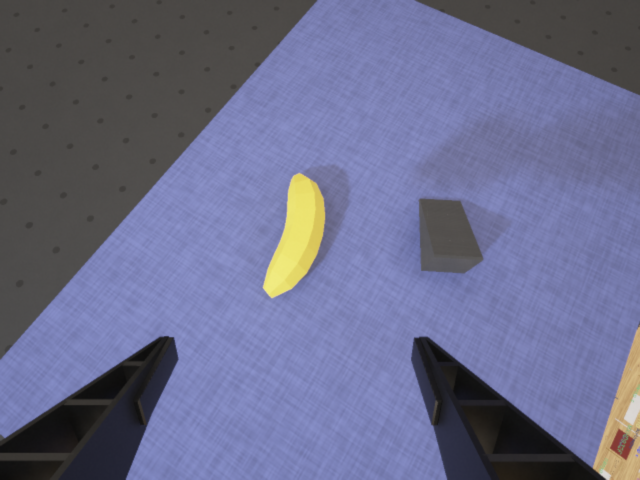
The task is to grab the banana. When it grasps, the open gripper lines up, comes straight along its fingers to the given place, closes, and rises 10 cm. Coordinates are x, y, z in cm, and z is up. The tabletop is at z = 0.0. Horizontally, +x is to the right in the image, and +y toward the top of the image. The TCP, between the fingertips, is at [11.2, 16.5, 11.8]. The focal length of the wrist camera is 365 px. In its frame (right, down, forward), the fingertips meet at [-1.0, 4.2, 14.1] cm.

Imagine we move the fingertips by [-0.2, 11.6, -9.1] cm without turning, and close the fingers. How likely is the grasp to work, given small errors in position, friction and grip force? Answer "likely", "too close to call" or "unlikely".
too close to call

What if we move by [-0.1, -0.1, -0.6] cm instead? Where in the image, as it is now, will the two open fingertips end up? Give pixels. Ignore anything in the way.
[180, 351] and [406, 351]

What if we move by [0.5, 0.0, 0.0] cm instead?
[190, 347] and [425, 348]

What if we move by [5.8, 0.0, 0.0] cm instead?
[325, 347] and [561, 348]

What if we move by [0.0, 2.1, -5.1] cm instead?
[217, 313] and [386, 313]
